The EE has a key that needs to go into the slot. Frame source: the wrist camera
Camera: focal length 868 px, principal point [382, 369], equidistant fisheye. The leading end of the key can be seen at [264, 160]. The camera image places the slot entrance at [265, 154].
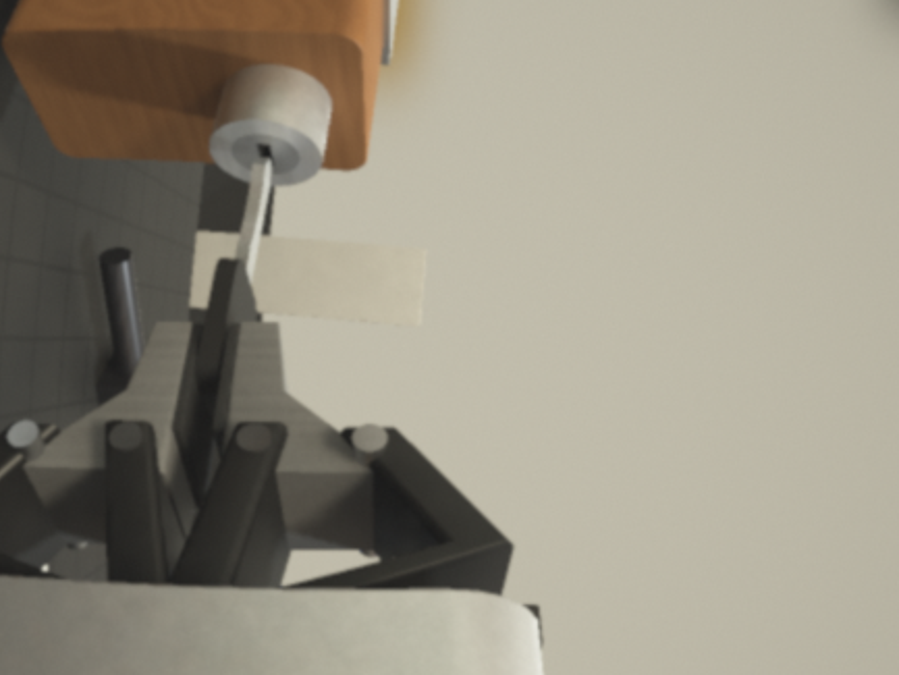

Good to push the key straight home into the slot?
Yes. It's lined up and straight, so guide it straight in.
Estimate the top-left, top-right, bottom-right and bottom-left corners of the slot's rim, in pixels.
[256, 143], [270, 144], [274, 165], [260, 165]
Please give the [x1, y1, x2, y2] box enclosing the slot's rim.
[256, 143, 274, 165]
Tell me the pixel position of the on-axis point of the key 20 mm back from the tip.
[244, 257]
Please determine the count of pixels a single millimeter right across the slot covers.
5.5
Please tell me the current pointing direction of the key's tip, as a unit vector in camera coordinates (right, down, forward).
[0.10, -0.93, 0.37]
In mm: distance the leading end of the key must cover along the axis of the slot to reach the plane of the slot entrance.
1 mm
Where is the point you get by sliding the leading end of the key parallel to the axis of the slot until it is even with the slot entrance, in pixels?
[265, 154]
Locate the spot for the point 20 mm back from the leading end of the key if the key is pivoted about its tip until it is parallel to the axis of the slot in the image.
[244, 257]
